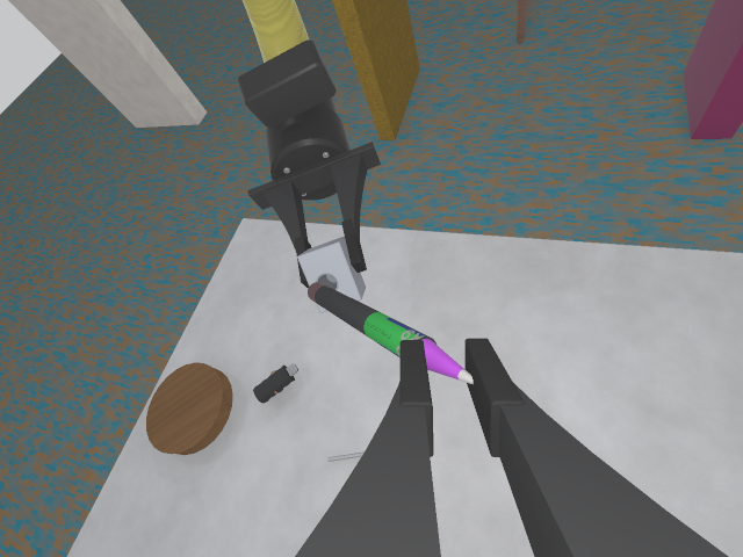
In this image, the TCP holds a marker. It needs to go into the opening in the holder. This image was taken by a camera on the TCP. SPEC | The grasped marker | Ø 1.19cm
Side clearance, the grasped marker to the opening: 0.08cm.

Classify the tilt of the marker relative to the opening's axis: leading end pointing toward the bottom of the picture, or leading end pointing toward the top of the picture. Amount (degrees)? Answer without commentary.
down, 2.6°
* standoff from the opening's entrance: 0.0246 m
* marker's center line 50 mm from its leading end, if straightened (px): [293, 319]
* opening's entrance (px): [326, 284]
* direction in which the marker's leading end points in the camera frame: [-0.48, -0.15, 0.87]

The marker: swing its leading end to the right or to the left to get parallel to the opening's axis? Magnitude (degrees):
right, 32.0°

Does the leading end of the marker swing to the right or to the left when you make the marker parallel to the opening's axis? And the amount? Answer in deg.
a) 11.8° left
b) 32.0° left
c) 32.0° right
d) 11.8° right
c
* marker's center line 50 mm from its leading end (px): [350, 310]
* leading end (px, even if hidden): [316, 291]
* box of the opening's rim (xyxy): [316, 274, 336, 294]
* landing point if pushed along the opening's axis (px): [324, 281]
